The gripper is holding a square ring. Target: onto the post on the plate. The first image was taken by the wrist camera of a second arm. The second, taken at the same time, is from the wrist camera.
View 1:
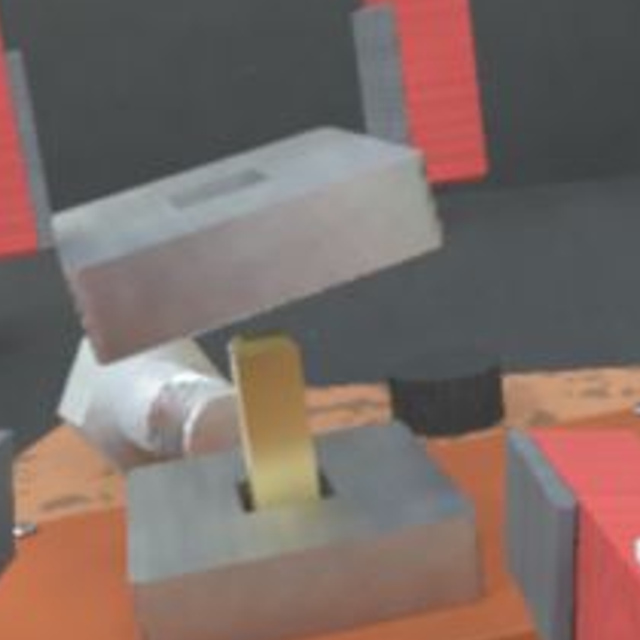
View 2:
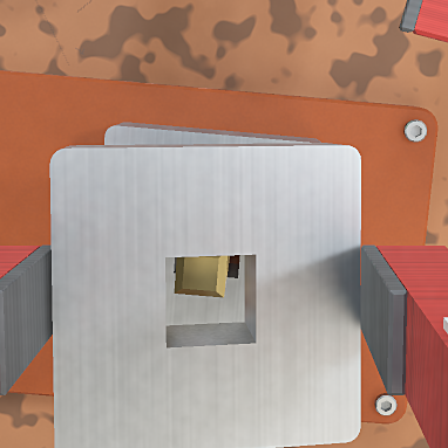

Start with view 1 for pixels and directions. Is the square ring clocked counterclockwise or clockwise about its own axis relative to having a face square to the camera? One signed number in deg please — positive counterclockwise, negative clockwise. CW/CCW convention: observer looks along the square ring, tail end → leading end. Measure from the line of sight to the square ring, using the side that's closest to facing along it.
+8
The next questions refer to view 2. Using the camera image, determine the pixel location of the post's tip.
(200, 273)
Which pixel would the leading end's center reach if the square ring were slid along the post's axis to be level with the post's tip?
(207, 268)
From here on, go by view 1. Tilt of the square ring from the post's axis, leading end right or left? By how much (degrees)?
right, 8°
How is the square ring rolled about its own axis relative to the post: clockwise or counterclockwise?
counterclockwise
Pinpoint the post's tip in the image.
(260, 335)
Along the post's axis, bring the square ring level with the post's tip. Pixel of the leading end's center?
(253, 338)
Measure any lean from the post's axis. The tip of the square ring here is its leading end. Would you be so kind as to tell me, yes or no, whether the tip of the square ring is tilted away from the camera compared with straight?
Yes
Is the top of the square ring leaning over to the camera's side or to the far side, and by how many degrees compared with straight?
To the camera's side, 5 degrees.
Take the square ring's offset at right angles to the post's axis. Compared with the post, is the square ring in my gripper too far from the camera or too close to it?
It's too close to the camera.
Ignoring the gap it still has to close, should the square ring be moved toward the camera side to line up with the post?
No
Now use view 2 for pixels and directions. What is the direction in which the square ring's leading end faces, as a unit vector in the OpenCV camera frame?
[-0.16, -0.04, 0.99]
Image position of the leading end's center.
(204, 283)
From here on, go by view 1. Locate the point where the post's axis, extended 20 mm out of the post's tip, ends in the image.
(240, 204)
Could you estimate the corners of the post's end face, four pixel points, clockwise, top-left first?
(237, 334), (278, 327), (284, 335), (242, 343)
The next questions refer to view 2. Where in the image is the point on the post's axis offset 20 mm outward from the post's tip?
(191, 305)
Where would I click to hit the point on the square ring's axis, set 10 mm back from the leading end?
(209, 296)
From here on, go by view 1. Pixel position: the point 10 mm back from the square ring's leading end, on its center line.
(222, 206)
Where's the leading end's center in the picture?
(242, 270)
